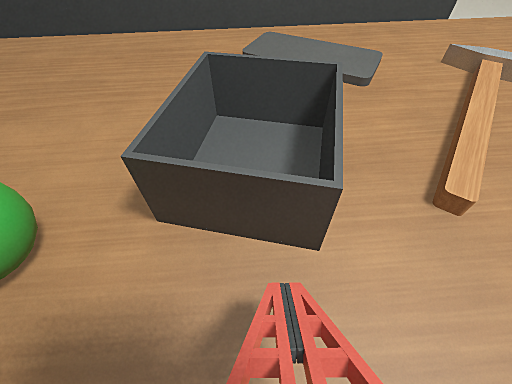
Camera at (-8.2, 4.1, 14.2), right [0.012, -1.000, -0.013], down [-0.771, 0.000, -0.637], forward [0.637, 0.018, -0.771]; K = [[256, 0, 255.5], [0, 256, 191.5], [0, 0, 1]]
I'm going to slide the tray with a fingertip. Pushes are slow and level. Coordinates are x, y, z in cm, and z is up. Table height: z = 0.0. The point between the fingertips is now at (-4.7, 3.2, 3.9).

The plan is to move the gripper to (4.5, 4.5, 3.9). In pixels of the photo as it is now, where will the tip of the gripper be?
(254, 140)

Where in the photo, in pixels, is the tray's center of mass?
(254, 145)

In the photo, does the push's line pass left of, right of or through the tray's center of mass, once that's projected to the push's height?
Through it

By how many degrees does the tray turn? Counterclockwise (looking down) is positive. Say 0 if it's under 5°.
0

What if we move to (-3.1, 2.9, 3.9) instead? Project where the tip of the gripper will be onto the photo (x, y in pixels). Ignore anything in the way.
(288, 250)

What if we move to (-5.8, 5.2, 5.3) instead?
(226, 306)

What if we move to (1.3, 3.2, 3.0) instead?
(277, 188)

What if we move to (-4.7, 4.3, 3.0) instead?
(256, 295)

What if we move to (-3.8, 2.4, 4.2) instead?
(302, 262)

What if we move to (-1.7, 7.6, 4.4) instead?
(183, 217)

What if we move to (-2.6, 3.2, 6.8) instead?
(286, 202)
